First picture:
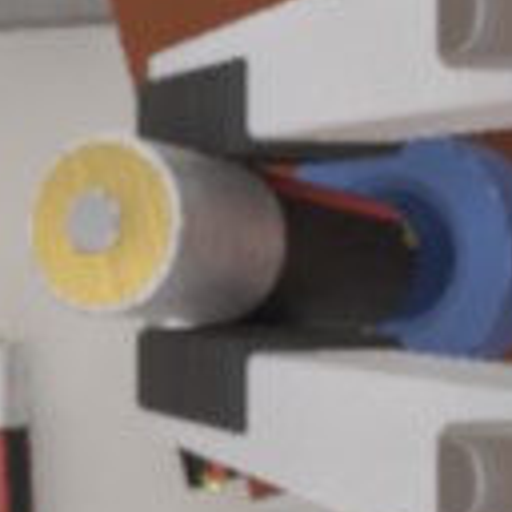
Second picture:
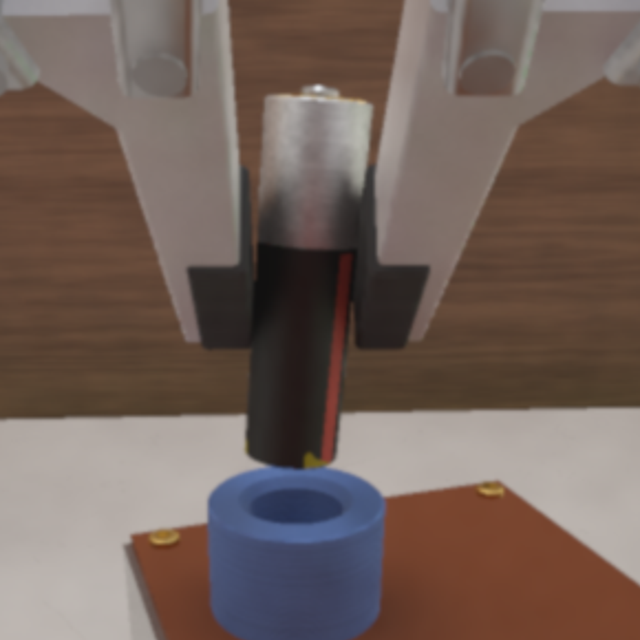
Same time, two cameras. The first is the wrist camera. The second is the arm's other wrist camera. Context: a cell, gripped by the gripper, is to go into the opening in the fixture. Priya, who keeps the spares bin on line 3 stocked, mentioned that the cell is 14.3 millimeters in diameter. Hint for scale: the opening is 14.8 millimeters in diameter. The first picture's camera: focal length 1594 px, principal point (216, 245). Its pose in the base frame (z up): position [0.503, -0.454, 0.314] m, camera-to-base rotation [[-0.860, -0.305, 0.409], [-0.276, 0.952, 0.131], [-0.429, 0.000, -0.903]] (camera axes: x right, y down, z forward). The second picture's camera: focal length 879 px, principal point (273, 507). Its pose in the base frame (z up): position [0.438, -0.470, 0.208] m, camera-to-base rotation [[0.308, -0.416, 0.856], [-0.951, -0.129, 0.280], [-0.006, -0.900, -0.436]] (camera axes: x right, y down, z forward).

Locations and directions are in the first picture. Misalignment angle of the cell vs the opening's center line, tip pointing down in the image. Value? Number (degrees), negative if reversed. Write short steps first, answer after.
Tip at (356, 264)
50 mm back along its center line: (99, 223)
If it were straight, that would be at (129, 271)
The difference has a component of 49.5 px up in the image
At about 13.0 px/mm, that's 49.5 / 13.0 = 3.8 mm
Its tail end leans asin(3.8 / 50) = 4° that way, so its tip points down in the image
Answer: 4
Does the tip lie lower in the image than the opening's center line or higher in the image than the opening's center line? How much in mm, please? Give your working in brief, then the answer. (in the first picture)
Tip at (356, 264), opening at (385, 256)
Gap along the axis ≈ 7.0 mm
Pushed straight in, it lands at (378, 264)
Its miss has a component of 7.9 px down in the image
Scale that way ≈ 9.22 px/mm
Offset = 7.9 / 9.22 = 0.9 mm
Answer: lower, 0.9 mm
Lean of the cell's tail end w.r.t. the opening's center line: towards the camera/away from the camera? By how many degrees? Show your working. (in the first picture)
Tip at (356, 264)
50 mm back along its center line: (99, 223)
If it were straight, that would be at (129, 271)
The difference has a component of 30.3 px away from the camera
At about 11.3 px/mm, that's 30.3 / 11.3 = 2.7 mm
Its tail end leans asin(2.7 / 50) = 3° that way, so its tip points towards the camera
Answer: away, 3°
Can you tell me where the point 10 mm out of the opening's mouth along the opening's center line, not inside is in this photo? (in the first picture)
(353, 256)
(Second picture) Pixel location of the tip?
(290, 455)
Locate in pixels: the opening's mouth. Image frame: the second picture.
(295, 498)
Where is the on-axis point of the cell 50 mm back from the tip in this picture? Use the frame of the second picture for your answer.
(319, 99)
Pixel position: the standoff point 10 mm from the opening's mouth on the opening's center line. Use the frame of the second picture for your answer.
(296, 439)
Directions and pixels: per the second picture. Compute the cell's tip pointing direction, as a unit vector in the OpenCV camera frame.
[-0.07, 0.92, 0.38]
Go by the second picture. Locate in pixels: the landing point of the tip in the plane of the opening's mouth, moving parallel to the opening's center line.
(290, 496)
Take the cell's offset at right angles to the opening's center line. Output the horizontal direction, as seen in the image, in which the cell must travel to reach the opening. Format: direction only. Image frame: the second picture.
right
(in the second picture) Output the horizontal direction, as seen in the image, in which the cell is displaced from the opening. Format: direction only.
left
